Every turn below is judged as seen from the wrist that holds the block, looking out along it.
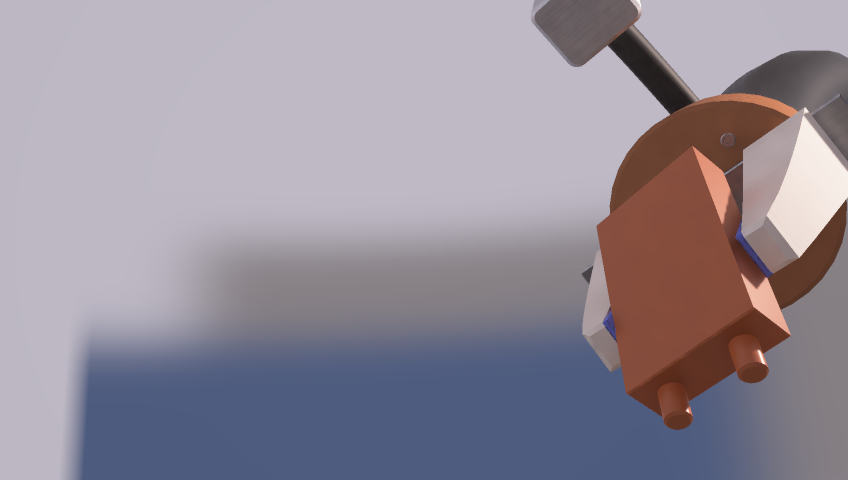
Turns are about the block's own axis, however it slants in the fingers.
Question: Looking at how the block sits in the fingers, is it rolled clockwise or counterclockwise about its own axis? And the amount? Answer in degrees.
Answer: clockwise, 6°

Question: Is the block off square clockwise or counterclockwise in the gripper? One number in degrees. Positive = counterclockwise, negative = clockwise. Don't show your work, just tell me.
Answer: -6
